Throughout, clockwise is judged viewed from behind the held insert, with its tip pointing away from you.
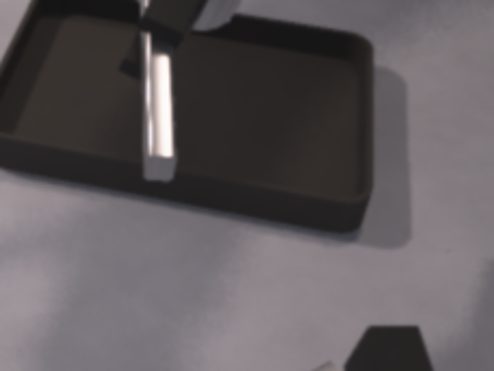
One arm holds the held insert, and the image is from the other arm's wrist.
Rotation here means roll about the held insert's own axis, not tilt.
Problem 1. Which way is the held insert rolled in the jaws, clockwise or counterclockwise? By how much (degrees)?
12 degrees clockwise
